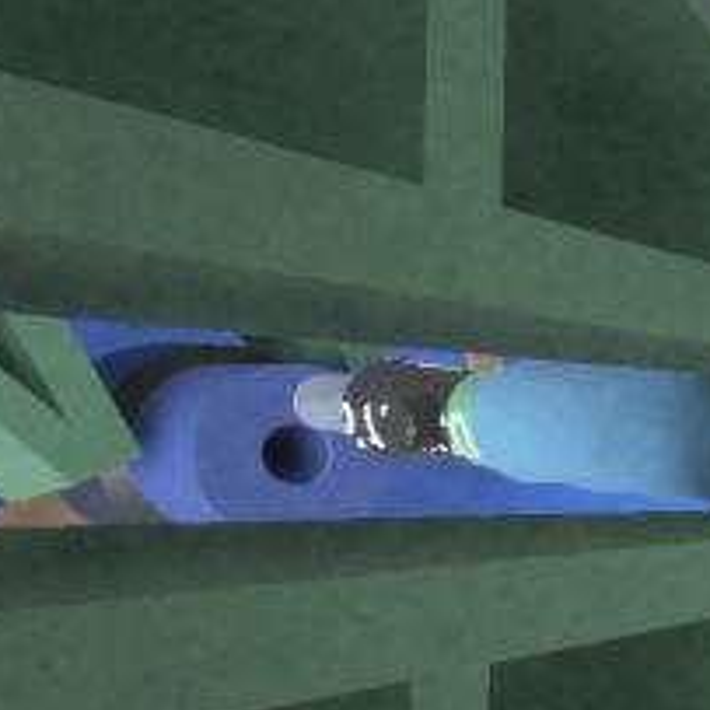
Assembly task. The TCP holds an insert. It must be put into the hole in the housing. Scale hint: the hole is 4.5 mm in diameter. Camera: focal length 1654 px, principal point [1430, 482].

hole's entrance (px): [297, 453]
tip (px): [323, 401]
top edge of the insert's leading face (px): [325, 373]
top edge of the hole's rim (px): [299, 424]
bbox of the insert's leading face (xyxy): [292, 373, 354, 429]
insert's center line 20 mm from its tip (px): [478, 415]
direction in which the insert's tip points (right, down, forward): [-0.84, -0.07, 0.53]
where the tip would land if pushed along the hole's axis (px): [247, 398]
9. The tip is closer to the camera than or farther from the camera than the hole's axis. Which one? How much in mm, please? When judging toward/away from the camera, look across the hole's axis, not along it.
3.5 mm closer
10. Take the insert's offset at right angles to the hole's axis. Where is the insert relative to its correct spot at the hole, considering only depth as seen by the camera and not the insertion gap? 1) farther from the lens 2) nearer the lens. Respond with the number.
2
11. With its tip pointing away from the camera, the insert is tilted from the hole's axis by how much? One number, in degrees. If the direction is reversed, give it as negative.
0
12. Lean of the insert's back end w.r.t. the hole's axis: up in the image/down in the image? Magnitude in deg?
1 degree down
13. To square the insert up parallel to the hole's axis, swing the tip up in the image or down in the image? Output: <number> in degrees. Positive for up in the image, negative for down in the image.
-1
